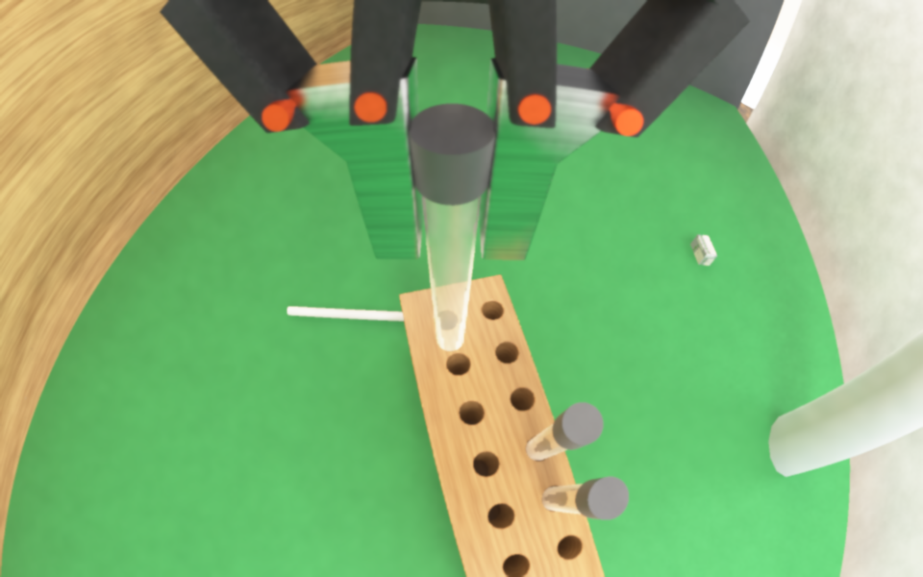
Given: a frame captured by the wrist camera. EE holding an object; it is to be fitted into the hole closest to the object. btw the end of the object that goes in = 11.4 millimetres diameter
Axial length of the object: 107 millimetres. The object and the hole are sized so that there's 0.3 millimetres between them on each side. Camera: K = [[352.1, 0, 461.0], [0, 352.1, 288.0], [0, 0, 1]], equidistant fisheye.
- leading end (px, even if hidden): [450, 338]
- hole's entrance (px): [458, 363]
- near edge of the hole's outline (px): [458, 375]
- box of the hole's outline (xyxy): [446, 352, 470, 375]
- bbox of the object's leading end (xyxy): [438, 327, 462, 350]
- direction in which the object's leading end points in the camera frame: [-0.03, 0.44, 0.90]
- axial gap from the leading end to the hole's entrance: 27.5 mm
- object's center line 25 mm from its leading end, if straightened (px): [450, 309]
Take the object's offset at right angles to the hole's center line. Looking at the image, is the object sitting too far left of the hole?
Yes
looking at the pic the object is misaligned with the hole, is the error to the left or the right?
to the left
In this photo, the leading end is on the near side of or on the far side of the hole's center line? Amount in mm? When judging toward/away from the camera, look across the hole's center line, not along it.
0.9 mm to the far side
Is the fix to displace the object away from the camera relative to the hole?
No
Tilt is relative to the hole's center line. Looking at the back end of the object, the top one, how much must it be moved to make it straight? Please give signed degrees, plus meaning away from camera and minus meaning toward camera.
+7°
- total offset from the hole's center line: 4.1 mm
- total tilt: 7°
